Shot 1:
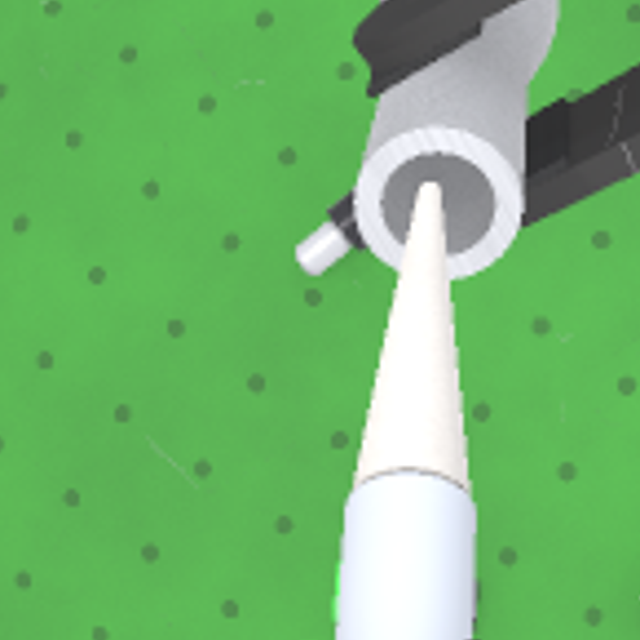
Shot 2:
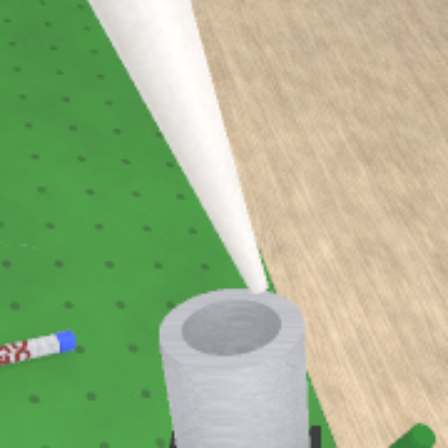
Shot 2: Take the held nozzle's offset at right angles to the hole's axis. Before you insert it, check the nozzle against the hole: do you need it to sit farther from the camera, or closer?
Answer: Farther
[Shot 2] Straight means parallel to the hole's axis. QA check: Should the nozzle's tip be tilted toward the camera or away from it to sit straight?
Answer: The tip should be tilted 14° away from the camera.
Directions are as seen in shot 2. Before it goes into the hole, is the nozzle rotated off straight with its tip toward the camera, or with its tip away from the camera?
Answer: It's rotated with its tip toward the camera.
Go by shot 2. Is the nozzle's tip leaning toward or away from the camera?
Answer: It's leaning toward the camera.
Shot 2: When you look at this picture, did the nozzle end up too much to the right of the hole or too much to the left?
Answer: right
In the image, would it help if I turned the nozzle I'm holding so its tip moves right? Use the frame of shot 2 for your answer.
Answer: No
